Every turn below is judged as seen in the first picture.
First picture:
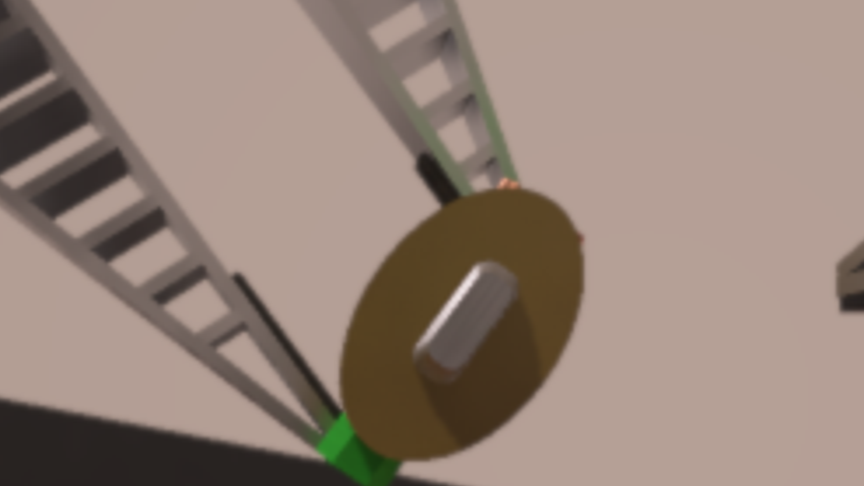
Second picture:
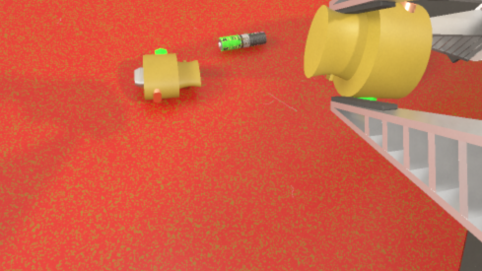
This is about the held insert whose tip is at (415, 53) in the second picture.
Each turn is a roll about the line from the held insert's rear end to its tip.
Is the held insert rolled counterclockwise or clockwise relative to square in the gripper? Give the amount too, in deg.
18.6 degrees counterclockwise

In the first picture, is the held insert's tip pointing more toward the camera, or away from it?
Toward
